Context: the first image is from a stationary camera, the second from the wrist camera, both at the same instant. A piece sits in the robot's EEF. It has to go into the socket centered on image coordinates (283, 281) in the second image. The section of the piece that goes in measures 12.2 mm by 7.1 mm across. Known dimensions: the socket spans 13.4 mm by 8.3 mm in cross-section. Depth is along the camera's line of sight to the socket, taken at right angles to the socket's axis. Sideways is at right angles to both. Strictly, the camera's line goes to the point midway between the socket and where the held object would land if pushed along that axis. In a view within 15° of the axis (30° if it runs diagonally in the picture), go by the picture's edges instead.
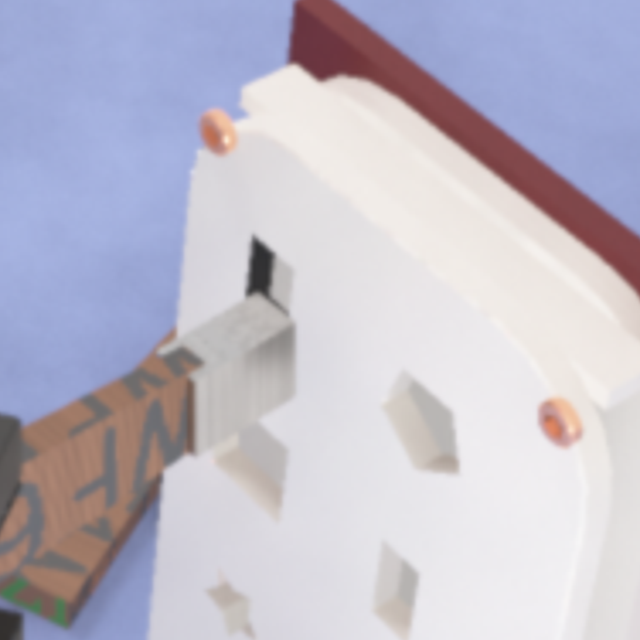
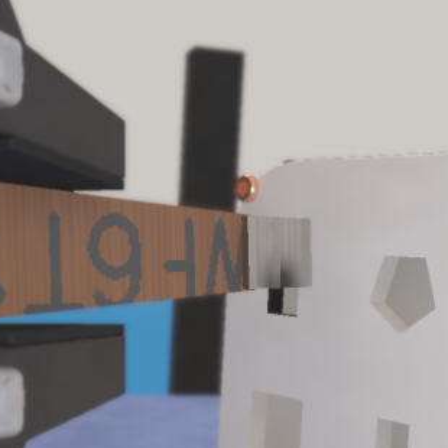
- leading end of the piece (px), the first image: (277,344)
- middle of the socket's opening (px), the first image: (268,290)
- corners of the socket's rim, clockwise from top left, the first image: (252,232), (294,269), (285,347), (243,310)
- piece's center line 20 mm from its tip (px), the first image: (152,418)
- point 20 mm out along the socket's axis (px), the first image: (145,353)
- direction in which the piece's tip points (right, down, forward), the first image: [0.76, -0.35, 0.55]
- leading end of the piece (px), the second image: (297,253)
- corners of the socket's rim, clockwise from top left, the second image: (270,247), (301,248), (296,317), (266,313)
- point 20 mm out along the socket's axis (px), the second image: (208,279)
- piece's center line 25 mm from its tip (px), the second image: (195,252)
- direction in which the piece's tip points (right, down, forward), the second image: [0.72, -0.04, 0.70]
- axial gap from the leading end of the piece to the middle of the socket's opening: 10 mm
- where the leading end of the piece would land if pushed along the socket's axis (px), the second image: (332,255)
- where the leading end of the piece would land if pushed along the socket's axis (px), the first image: (336,312)
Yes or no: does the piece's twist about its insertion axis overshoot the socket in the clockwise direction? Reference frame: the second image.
No
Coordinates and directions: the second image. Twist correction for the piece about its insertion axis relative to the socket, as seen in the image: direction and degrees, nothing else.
clockwise 4°
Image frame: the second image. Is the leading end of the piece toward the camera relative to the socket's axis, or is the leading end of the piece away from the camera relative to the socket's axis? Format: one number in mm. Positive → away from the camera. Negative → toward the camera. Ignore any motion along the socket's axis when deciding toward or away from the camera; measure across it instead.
-12
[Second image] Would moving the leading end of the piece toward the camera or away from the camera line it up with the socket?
away
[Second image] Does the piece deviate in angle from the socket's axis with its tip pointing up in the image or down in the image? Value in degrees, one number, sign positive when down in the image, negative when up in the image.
-2
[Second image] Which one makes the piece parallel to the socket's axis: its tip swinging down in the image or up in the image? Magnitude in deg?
2 degrees down
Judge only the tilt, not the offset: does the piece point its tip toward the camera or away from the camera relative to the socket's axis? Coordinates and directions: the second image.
away
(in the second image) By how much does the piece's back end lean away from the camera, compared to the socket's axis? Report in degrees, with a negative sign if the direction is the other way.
-2
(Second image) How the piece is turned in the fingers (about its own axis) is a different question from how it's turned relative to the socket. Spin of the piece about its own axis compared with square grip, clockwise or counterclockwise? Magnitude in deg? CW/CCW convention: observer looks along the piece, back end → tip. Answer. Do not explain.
0 degrees
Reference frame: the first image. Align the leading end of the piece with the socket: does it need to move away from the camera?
yes
